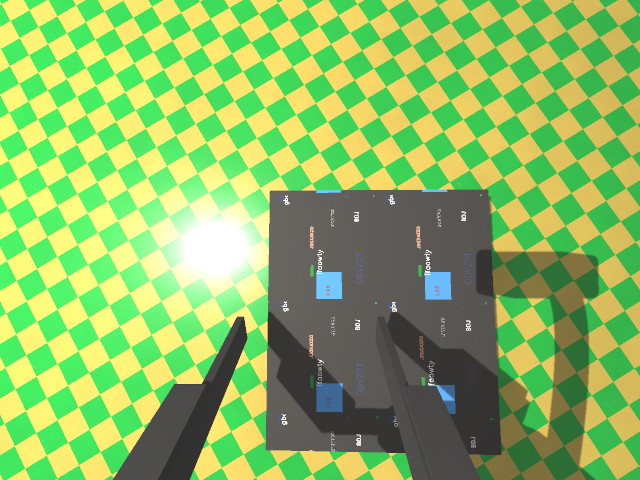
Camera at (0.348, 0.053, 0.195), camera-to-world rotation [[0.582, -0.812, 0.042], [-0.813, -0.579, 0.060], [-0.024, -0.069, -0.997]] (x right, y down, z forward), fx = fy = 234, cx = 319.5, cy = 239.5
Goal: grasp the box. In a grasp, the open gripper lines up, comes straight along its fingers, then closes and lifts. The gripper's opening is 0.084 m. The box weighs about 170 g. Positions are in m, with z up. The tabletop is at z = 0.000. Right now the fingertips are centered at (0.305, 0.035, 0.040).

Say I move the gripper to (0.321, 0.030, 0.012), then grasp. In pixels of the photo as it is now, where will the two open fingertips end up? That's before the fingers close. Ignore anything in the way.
(275, 302) and (384, 302)

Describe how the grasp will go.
A finger hits the box on the way in.

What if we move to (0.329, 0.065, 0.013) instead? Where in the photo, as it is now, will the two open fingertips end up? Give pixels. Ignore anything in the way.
(245, 267) and (353, 267)

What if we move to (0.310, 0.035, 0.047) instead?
(246, 323) and (382, 324)

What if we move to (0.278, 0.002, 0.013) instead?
(270, 371) and (382, 372)

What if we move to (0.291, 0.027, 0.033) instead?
(246, 347) and (370, 348)
